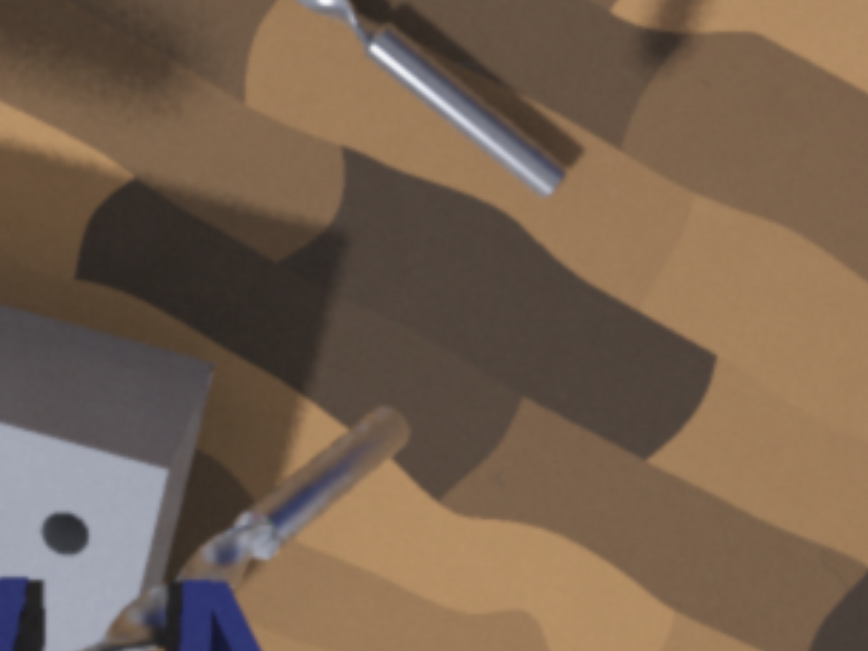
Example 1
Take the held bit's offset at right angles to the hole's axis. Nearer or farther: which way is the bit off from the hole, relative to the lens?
Nearer
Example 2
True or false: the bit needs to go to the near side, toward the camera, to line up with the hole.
False
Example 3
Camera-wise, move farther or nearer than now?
Farther
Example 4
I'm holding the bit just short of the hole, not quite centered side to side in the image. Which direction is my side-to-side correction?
Leftward.
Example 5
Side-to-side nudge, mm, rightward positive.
-26 mm
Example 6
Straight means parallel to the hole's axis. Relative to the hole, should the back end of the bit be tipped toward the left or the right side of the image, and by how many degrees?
Toward the right side, 19.8 degrees
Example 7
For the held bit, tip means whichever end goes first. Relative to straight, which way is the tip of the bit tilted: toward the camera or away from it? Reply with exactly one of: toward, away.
toward
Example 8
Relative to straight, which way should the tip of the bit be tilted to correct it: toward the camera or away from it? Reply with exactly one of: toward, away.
away
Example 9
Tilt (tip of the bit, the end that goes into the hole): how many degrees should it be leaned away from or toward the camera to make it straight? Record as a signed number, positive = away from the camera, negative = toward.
7.8°
